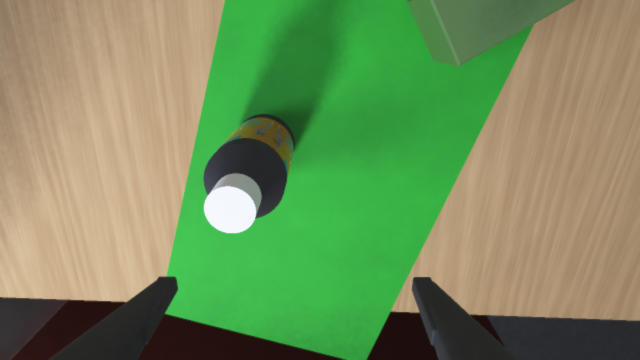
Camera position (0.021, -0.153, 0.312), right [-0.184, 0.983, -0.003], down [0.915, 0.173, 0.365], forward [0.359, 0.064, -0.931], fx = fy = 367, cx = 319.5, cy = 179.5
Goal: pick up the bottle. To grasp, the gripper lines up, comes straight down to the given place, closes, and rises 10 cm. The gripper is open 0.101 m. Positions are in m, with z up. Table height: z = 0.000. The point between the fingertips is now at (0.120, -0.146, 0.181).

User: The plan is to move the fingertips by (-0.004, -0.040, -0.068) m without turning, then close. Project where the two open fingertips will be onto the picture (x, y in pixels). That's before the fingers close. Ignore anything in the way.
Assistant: (152, 195) and (322, 195)

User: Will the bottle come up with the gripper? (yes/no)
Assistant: yes
